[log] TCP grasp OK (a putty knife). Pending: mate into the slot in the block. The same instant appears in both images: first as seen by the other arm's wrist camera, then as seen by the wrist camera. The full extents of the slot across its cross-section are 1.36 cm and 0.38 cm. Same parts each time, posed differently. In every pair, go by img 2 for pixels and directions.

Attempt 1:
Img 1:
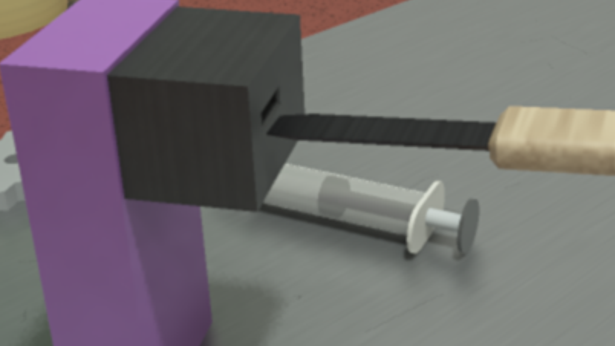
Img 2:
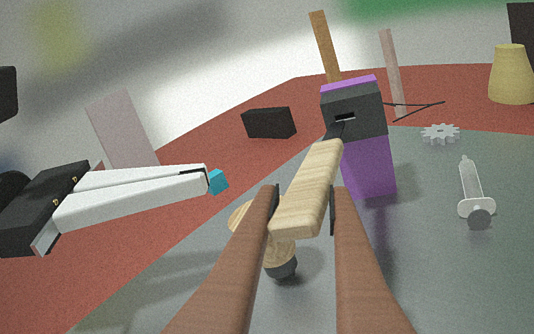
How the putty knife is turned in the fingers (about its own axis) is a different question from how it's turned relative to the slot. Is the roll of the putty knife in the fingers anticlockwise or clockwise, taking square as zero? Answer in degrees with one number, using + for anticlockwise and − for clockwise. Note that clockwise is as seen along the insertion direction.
17
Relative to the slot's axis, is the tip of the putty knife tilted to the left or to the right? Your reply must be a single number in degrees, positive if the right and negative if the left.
6
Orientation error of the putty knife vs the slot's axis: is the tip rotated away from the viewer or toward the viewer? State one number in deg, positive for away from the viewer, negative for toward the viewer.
4
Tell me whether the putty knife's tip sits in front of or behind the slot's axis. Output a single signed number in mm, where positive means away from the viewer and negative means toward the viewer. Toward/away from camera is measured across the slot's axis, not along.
3
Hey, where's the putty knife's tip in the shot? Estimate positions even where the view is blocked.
[338, 121]

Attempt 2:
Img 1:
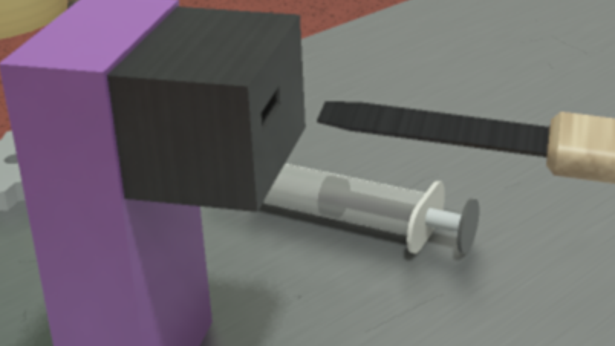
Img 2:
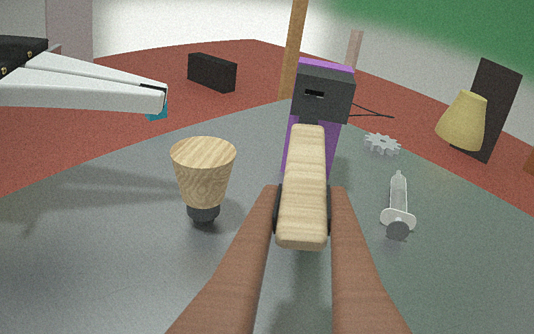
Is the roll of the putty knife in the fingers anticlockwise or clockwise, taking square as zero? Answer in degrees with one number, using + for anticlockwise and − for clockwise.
-5
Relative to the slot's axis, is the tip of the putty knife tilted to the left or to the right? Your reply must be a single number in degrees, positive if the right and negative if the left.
-1
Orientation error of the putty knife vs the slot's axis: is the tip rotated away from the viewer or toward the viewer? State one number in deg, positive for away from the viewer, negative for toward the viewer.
-4
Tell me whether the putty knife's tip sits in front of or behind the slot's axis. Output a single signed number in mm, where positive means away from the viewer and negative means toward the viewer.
-2
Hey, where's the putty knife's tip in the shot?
[309, 95]

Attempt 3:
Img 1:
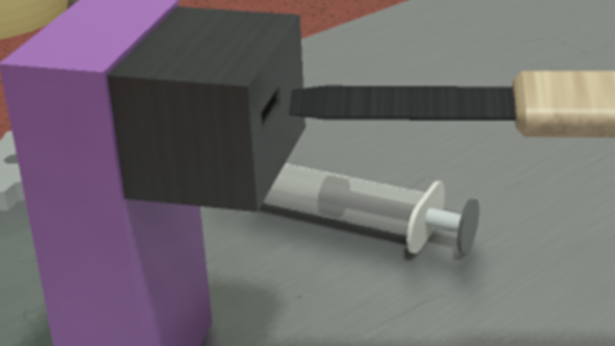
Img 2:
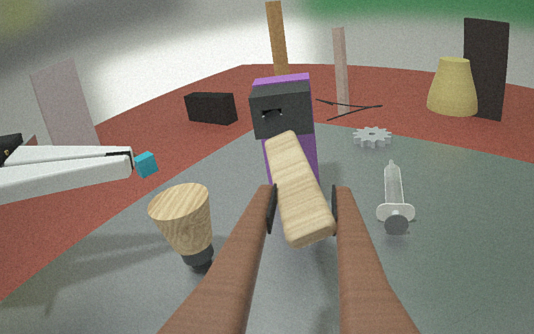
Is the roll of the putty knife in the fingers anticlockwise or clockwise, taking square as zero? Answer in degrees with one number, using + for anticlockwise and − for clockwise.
20
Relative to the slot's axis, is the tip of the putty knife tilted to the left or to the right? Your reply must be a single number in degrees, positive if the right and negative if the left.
-9
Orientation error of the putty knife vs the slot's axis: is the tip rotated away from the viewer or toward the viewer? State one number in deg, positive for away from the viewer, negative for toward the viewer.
3
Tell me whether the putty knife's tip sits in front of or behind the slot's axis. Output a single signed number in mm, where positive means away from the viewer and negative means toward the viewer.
-2
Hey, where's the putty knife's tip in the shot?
[270, 111]
